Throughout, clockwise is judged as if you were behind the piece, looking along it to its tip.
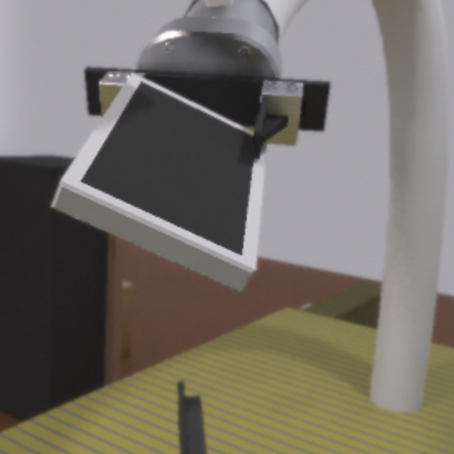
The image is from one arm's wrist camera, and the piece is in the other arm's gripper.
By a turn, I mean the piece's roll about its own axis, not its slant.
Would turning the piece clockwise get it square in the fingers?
yes
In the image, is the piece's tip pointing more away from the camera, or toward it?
toward
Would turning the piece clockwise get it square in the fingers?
yes
